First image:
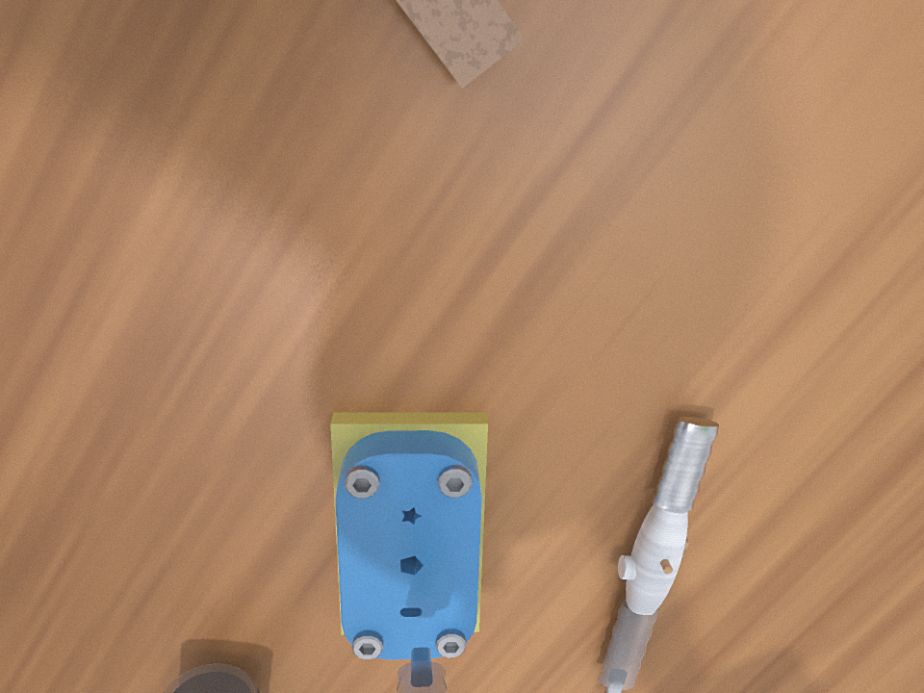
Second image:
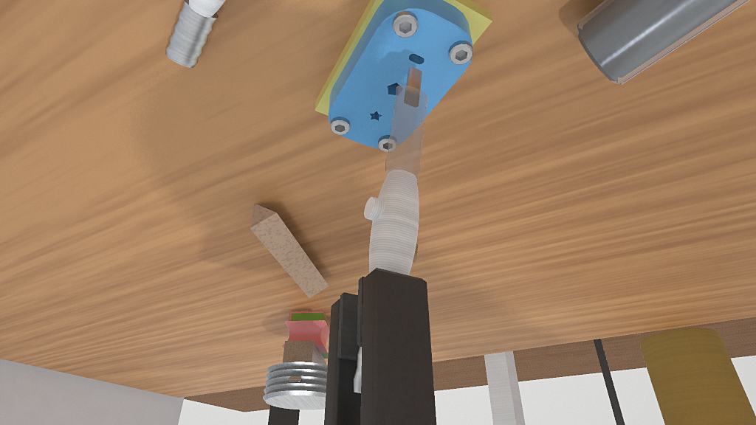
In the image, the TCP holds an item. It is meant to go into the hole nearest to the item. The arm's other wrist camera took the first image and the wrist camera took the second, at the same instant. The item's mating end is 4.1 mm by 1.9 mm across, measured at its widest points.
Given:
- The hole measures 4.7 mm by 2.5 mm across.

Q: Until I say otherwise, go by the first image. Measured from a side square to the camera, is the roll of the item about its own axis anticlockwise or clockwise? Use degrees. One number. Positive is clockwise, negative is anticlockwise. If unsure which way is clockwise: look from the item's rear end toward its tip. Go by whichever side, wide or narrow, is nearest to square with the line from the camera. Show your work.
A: Across its tip, its midline runs from [411, 651] to [431, 651]
Square to the camera, that would run from [411, 652] to [431, 651]
So it's rolled about 1° clockwise
Answer: 1

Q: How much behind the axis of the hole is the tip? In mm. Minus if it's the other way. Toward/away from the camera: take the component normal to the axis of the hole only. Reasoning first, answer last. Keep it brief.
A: The first image: tip at [421, 651], hole at [411, 612]
The second image: tip at [415, 70], hole at [416, 59]
Let g be the gap along the axis, d the offset away from the first image's camera, and s the offset to the right in the first image
s ≈ 2.2 mm
In the first image it looks 7.4 mm out along the axis: 0.68 g + 0.73 d - 0.01 s = 7.4
In the second image it looks 2.8 mm out along the axis: 0.6 g - 0.64 d - 0.48 s = 2.8
Solving: g = 8.7 mm, d = 2.1 mm
Answer: 2.1

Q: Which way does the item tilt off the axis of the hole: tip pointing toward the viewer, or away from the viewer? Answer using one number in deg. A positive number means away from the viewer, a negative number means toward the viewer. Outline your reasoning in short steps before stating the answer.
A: If it were straight, the item would be seen about 46° from end-on
It's seen about 31° from end-on
Its rear end leans 46 - 31 = 15° toward the viewer, so its tip points away from the viewer
Answer: 15

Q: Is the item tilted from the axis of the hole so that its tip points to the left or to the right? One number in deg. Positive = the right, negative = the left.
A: -1

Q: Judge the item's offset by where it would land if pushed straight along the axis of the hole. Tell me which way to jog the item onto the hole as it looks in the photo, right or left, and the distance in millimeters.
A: Left, 2.2 millimeters

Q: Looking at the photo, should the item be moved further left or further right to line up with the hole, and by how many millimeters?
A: Further left, 2.2 mm
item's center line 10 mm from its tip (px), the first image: [421, 681]
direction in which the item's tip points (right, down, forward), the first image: [-0.07, -0.12, 0.99]
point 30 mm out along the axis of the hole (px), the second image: [422, 138]
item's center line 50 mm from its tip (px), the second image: [391, 252]
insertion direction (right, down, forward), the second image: [0.00, -0.83, 0.55]
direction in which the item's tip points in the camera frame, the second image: [0.14, -0.93, 0.35]
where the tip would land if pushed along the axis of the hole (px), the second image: [413, 50]
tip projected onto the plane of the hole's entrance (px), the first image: [421, 619]
